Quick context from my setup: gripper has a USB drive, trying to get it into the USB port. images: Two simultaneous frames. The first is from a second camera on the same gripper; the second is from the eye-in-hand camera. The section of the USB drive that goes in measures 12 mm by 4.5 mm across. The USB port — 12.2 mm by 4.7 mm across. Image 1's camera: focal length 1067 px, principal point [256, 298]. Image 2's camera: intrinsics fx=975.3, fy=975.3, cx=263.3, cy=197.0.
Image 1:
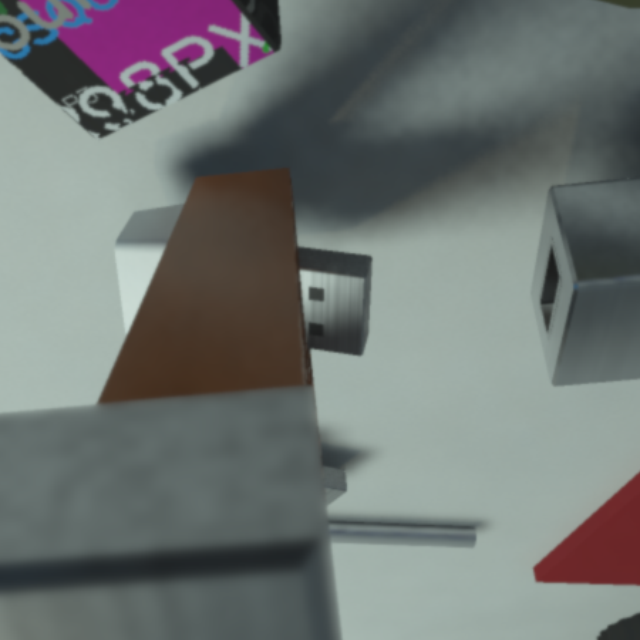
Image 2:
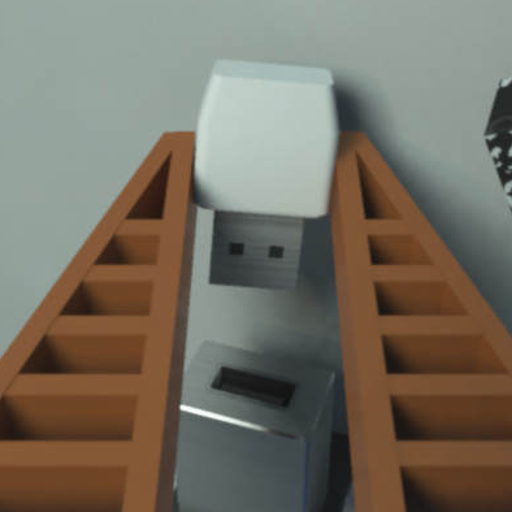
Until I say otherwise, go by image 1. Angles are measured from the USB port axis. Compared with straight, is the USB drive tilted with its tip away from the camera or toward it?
It's tilted with its tip toward the camera.
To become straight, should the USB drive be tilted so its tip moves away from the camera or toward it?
It should be tilted so its tip moves away from the camera.
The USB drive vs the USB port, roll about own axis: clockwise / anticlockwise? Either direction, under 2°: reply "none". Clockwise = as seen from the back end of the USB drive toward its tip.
anticlockwise
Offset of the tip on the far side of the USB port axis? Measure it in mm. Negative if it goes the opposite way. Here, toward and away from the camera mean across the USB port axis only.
0.0
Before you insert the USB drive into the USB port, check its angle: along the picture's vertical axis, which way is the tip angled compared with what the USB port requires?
Down
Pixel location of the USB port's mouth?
[549, 290]
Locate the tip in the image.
[367, 306]
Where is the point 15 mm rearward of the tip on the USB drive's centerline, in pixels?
[244, 290]
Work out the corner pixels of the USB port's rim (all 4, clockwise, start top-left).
[551, 242], [560, 276], [547, 335], [540, 302]
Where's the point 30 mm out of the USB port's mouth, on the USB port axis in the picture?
[292, 314]
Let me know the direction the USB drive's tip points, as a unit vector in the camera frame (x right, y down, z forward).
[0.97, 0.13, -0.22]
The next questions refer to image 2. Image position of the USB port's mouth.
[253, 386]
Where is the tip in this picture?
[252, 280]
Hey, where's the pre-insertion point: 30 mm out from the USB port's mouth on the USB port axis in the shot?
[251, 231]
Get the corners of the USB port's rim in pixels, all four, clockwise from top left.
[220, 365], [297, 385], [287, 408], [209, 388]
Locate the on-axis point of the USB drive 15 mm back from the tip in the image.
[262, 179]
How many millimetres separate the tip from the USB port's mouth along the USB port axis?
21.2 mm
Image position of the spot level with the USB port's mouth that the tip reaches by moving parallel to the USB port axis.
[253, 386]
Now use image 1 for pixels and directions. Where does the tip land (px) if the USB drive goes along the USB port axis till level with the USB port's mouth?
[549, 289]
